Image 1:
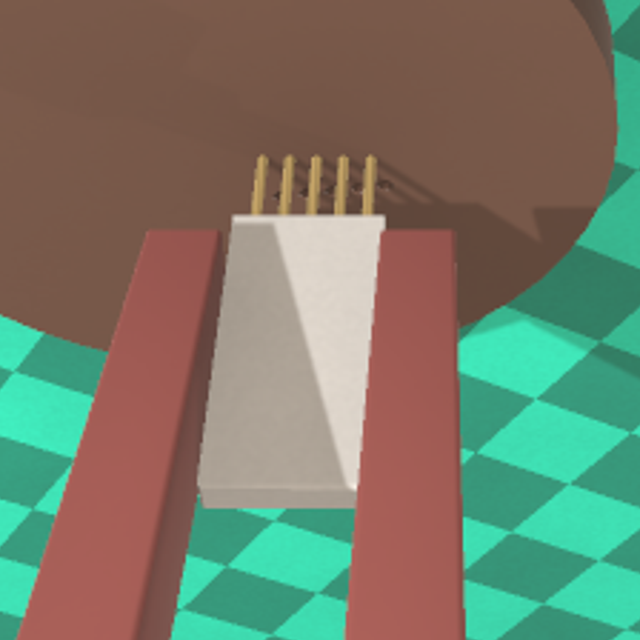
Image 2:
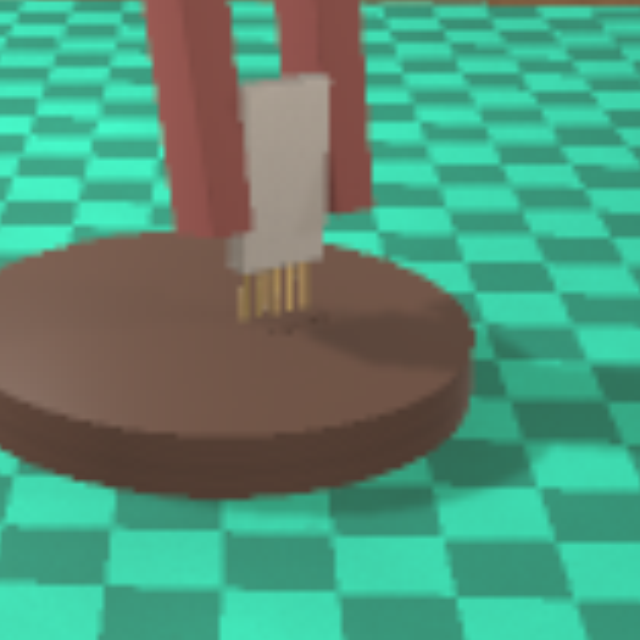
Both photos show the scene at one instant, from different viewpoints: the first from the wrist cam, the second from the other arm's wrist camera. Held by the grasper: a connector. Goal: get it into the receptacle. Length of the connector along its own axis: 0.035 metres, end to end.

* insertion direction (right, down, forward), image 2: [0.00, 0.94, 0.33]
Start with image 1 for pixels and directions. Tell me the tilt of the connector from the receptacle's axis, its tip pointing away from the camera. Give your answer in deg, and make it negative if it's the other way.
-1
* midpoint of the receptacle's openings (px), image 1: (333, 191)
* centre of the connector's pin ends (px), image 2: (274, 313)
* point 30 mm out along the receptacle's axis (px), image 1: (309, 473)
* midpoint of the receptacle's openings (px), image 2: (300, 324)
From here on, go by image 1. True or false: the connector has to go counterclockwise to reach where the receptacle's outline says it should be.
True.
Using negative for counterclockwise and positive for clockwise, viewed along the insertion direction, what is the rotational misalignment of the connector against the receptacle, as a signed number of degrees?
+10°
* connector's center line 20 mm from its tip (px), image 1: (299, 340)
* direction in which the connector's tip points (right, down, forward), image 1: [0.00, -0.67, 0.74]
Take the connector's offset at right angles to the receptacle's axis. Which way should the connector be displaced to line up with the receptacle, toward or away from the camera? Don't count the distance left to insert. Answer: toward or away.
away
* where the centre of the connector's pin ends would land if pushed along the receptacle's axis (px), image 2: (274, 314)
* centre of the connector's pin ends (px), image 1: (317, 159)
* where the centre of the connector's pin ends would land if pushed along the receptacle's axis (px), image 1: (317, 158)
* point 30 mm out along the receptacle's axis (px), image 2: (308, 123)
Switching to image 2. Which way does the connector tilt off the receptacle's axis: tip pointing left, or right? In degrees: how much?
0°
